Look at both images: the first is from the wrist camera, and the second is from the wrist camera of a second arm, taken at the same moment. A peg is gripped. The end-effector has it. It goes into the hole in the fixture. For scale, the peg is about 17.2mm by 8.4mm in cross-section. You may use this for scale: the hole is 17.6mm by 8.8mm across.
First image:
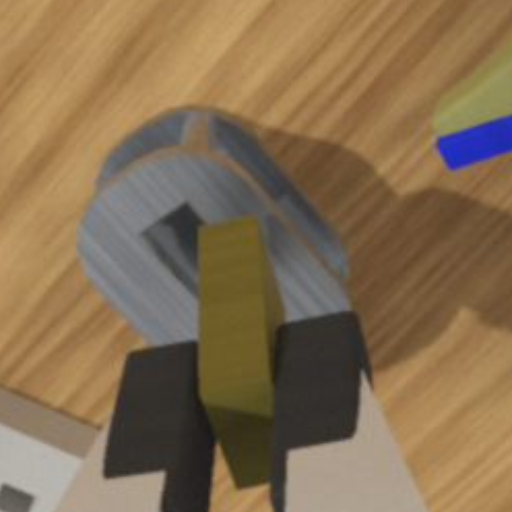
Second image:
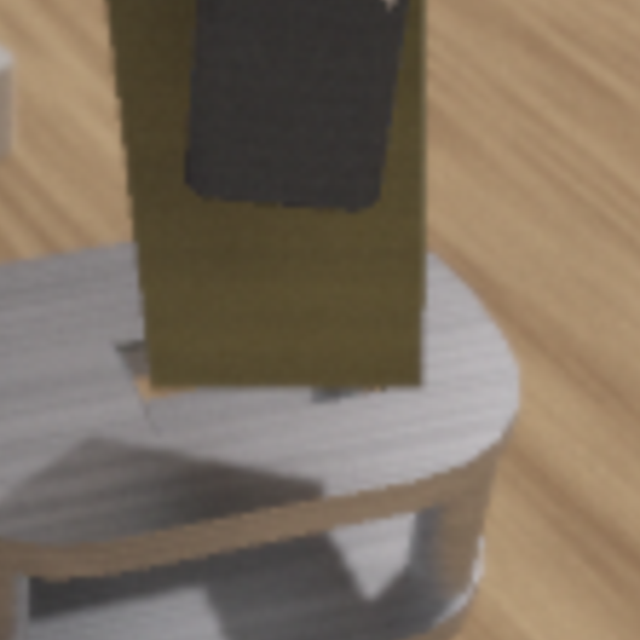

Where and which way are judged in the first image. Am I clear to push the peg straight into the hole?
Not yet. Tilt the peg's tail end 5.2° left and 6.0° toward the camera, pivoting on its tip. Roll it 24.6° counterclockwise, as seen from its tail end. Shift the peg 6.0 mm left and 4.2 mm away from the camera. Then push it straight in.
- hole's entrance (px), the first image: [201, 261]
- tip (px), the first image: [242, 268]
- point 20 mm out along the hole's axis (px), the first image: [190, 332]
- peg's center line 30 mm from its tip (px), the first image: [250, 409]
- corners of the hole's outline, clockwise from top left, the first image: [141, 235], [186, 204], [260, 286], [216, 316]
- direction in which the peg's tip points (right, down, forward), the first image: [-0.06, -0.35, 0.93]
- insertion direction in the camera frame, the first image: [0.02, -0.24, 0.97]
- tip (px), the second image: [289, 344]
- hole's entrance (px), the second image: [259, 365]
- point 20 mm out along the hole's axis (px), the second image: [285, 127]
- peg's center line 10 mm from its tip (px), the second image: [282, 224]
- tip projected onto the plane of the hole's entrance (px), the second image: [278, 434]
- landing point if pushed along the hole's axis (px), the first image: [244, 242]
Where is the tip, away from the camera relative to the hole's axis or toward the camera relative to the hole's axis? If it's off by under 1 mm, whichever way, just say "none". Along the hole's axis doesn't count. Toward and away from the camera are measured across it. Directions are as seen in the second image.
toward
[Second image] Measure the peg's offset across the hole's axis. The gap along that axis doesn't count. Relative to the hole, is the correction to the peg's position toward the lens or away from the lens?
Away from the lens
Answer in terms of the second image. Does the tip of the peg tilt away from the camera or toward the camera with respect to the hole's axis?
away
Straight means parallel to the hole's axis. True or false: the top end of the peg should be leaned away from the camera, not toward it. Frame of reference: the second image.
True
